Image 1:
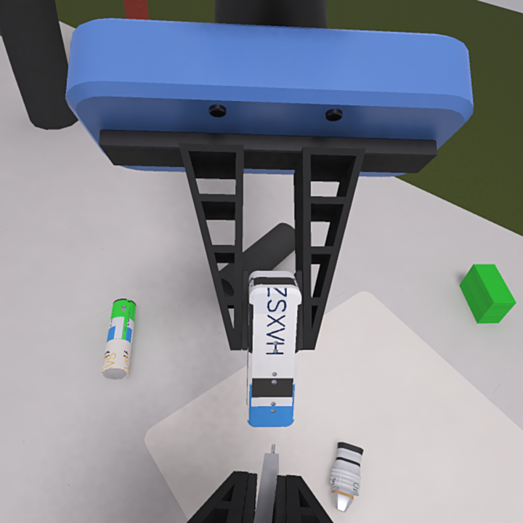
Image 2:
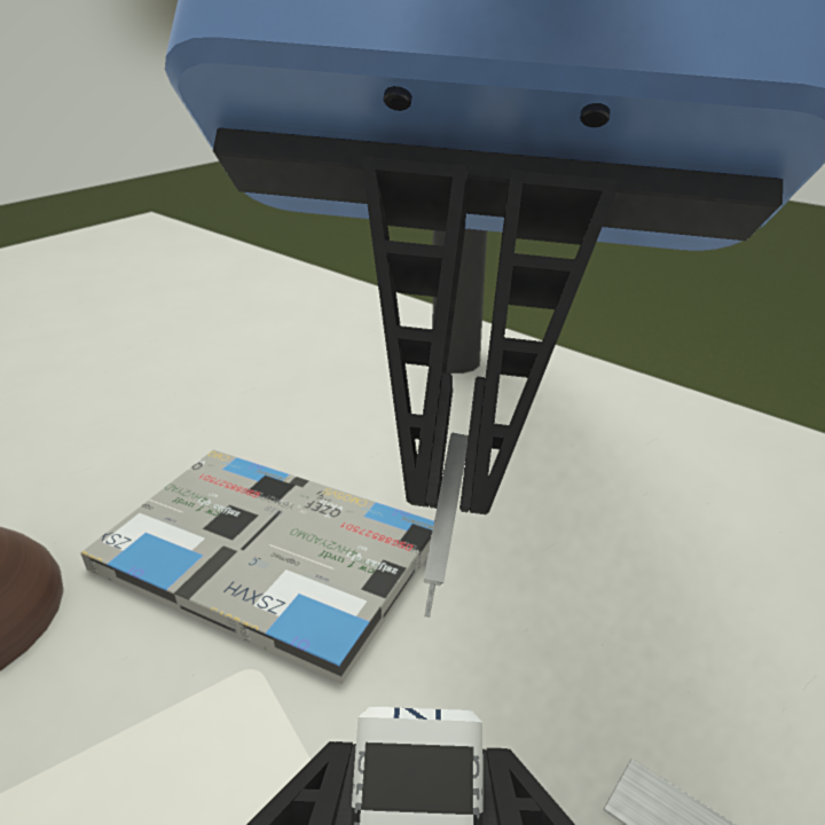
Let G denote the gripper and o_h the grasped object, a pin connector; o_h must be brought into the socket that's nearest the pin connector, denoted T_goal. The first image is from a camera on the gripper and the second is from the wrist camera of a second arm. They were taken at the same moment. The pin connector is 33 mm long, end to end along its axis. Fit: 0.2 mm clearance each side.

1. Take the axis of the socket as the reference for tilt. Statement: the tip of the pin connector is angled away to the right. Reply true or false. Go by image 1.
true

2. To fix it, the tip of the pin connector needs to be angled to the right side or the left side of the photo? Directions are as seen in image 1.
It needs to be angled to the left side.

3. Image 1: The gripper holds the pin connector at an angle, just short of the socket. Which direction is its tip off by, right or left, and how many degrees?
Right, 8 degrees

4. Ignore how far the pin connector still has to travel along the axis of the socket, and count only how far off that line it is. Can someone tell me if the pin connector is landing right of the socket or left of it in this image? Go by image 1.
It's landing left of it.

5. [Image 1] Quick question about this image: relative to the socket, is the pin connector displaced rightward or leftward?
It's displaced leftward.

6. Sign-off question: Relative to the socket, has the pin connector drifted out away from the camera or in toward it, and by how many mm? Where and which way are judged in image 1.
Out away from the camera, 1 mm

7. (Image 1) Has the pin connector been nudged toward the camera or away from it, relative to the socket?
Away from it

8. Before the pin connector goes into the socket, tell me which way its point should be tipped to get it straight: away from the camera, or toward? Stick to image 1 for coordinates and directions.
Toward

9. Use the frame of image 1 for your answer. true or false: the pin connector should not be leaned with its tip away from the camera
true

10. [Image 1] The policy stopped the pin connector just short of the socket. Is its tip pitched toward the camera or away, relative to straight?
Its tip is pitched away from the camera.
